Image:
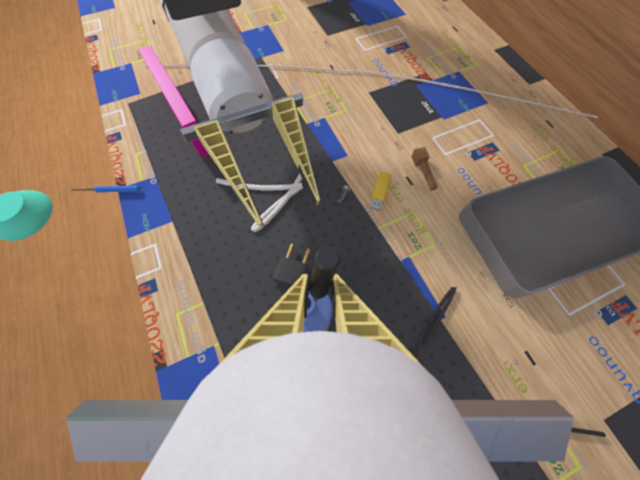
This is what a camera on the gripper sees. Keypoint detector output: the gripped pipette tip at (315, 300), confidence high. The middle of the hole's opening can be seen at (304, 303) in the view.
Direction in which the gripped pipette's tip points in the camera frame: [-0.10, 0.47, 0.88]
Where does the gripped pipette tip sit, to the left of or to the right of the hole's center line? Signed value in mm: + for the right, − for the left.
7.8
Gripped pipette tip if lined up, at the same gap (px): (303, 300)
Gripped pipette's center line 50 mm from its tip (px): (323, 273)
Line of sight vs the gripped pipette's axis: 16°
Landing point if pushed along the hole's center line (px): (315, 303)
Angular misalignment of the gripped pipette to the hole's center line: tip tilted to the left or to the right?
Left
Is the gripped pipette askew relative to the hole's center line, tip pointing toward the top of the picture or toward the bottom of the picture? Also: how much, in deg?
Down, 5°
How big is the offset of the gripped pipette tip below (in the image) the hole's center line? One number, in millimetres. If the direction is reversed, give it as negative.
0.3
